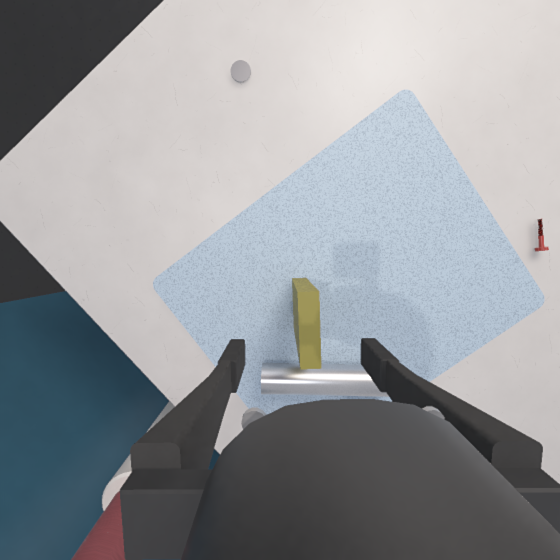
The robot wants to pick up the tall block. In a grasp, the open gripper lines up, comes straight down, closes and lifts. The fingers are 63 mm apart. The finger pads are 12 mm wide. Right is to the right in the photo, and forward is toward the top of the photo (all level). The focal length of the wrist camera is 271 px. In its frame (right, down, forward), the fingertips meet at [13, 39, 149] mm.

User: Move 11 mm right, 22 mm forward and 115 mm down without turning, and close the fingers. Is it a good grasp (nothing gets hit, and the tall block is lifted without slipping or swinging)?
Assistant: Yes

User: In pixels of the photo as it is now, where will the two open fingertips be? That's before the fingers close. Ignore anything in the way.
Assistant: [272, 285] and [337, 285]
